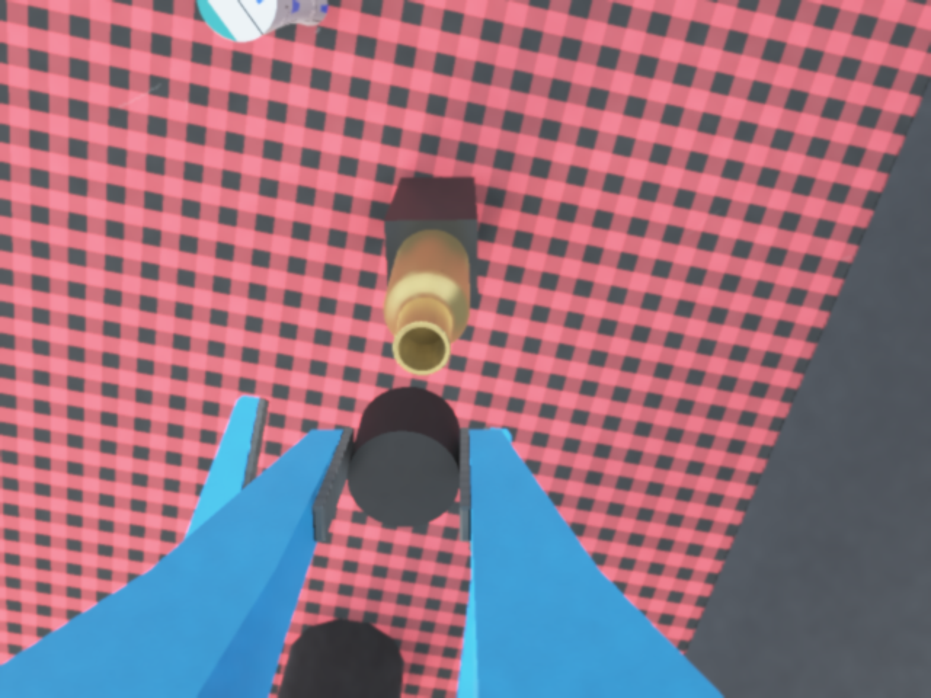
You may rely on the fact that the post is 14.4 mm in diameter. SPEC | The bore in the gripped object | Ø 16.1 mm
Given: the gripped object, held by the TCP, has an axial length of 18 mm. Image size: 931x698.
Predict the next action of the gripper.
It's lined up and straight, so push it straight on.
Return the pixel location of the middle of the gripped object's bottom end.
[409, 431]
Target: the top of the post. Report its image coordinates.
[421, 349]
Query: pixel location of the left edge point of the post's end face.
[392, 345]
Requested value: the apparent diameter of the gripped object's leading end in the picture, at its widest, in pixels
101 px
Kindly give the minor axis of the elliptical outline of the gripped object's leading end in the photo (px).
88 px
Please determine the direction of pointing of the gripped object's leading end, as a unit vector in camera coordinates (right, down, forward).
[0.00, -0.40, 0.92]
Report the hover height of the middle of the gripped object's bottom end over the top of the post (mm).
42 mm
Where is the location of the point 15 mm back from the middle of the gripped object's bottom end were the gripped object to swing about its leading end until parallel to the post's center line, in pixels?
[404, 472]
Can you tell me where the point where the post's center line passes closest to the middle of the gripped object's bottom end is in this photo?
[411, 433]
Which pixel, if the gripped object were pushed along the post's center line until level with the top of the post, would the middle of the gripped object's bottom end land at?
[420, 347]
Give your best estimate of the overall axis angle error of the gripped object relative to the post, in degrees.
0°
